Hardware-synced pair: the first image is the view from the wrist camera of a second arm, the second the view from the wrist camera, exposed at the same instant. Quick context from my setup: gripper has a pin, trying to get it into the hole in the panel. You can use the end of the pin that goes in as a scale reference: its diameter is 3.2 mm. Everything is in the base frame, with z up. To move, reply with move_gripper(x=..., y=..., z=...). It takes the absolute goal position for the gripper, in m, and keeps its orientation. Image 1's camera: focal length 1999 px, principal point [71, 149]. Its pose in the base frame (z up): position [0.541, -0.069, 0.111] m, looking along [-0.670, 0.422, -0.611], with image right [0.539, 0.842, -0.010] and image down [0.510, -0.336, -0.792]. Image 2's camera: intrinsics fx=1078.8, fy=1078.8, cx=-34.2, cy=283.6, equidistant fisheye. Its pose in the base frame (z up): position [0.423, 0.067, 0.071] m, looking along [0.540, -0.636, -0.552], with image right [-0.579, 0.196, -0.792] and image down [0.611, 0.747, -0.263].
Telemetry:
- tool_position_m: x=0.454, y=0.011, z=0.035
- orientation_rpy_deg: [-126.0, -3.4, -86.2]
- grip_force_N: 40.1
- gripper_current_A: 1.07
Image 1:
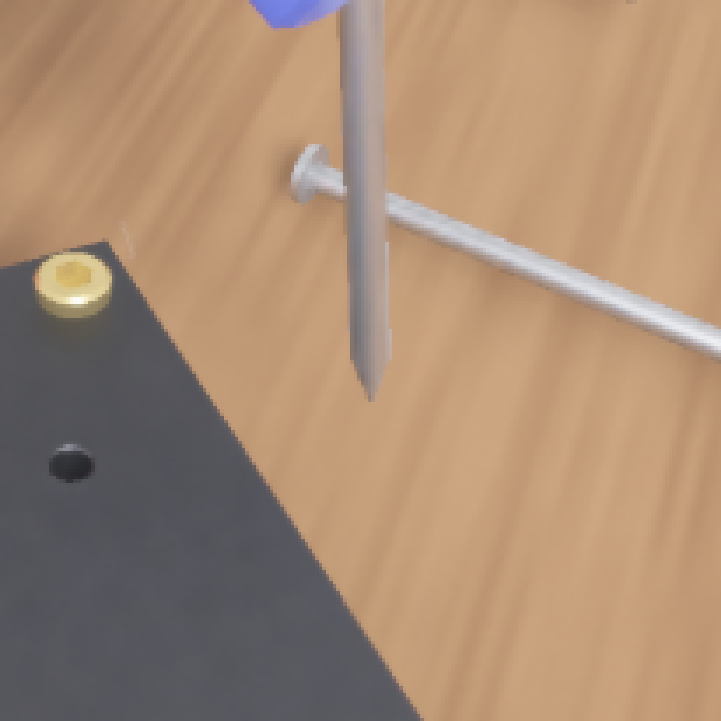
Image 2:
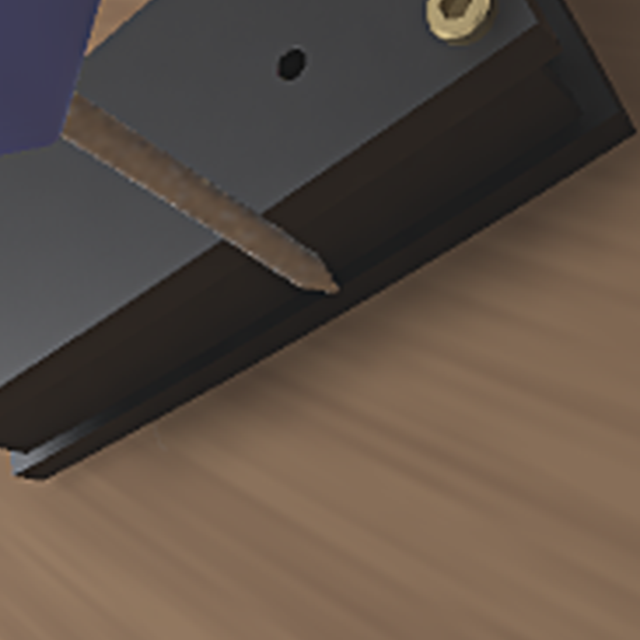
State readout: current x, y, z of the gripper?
x=0.454, y=0.011, z=0.035
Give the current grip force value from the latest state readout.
40.1 N
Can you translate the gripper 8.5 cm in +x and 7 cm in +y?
move_gripper(x=0.539, y=0.081, z=0.035)
